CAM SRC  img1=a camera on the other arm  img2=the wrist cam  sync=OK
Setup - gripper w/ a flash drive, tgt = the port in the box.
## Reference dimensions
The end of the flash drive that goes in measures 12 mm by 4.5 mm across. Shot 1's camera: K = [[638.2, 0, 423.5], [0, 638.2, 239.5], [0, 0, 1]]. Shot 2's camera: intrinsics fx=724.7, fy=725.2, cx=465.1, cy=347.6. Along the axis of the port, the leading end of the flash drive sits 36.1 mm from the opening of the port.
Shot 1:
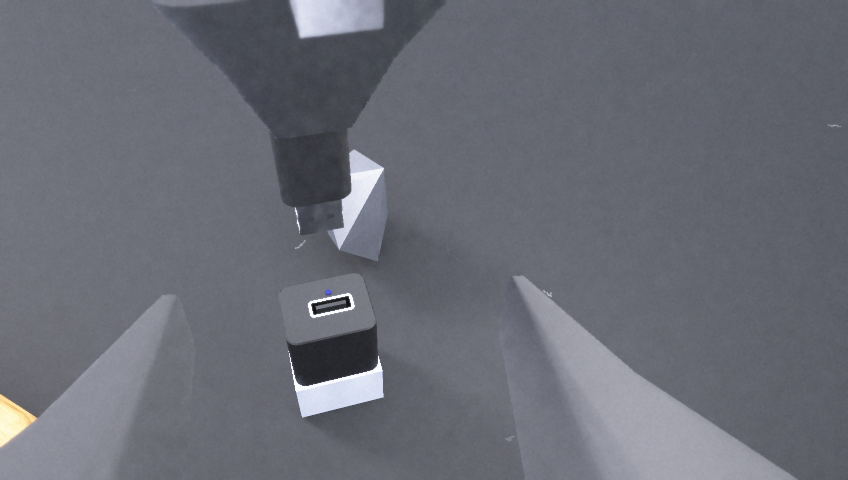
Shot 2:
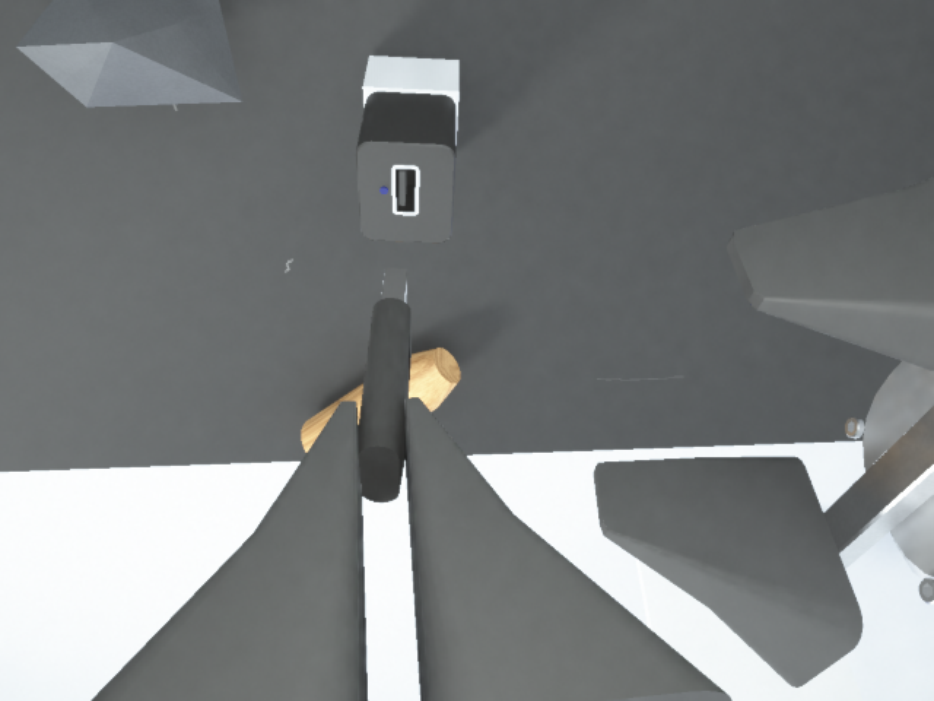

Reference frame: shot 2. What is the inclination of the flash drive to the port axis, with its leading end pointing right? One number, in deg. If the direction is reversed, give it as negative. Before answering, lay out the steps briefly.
Leading end at [396, 290]
30 mm back along its center line: [386, 402]
If it were straight, that would be at [385, 402]
The difference has a component of 0.2 px right
At about 5.69 px/mm, that's 0.2 / 5.69 = 0.0 mm
Its tail end leans asin(0.0 / 30) = 0° that way
So: 0
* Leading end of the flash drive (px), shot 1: [321, 226]
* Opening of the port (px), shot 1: [331, 305]
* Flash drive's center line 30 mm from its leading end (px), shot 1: [310, 139]
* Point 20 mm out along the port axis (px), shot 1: [326, 264]
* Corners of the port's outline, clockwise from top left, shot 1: [310, 303], [348, 295], [351, 307], [313, 315]
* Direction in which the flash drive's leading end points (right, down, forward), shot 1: [-0.03, 0.67, 0.74]
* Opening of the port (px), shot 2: [405, 190]
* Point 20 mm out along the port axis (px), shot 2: [400, 242]
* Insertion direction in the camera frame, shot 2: [0.00, -0.72, 0.70]
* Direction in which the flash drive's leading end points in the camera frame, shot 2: [-0.01, -0.71, 0.70]
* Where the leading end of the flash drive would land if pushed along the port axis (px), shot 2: [405, 191]
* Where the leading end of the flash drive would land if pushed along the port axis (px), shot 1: [331, 305]
